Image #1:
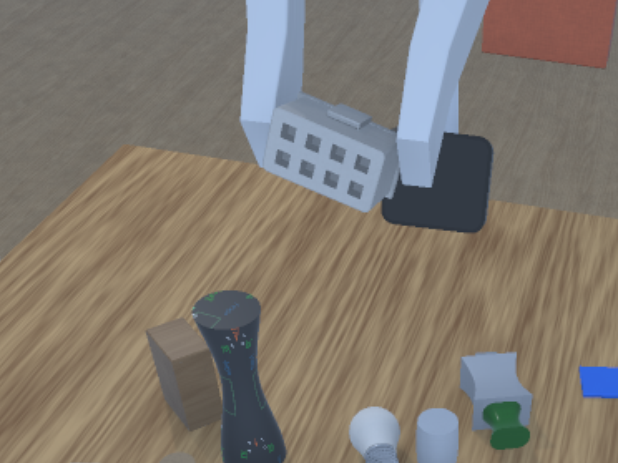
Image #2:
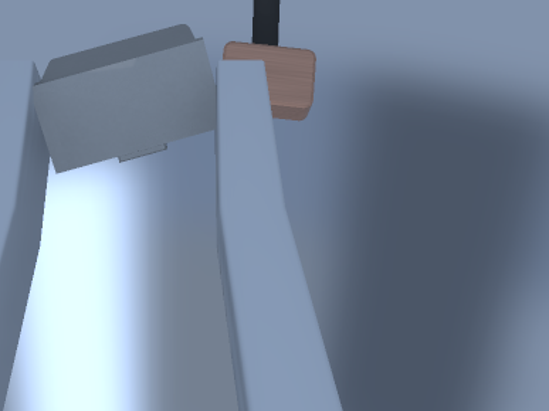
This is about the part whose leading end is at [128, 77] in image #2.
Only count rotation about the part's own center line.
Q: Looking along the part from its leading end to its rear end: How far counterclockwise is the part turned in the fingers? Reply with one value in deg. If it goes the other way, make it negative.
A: -15
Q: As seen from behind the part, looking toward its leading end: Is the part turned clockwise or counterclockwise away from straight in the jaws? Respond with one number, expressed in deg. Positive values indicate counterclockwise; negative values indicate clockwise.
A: +15
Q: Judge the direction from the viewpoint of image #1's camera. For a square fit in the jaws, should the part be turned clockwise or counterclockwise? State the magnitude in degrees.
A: 15 degrees counterclockwise
